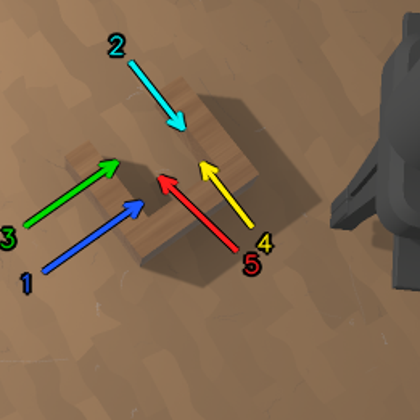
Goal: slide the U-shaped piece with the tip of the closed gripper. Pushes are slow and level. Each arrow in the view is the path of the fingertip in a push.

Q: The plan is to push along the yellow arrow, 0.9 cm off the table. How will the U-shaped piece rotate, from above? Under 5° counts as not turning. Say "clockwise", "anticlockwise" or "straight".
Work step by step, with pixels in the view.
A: The push goes from (251, 225) to (202, 164).
In the view, it goes mostly up.
The center of mass is at (167, 181).
The push's line passes right of the center of mass.
Pushing up, right of the center of mass, turns it counterclockwise.
Answer: anticlockwise
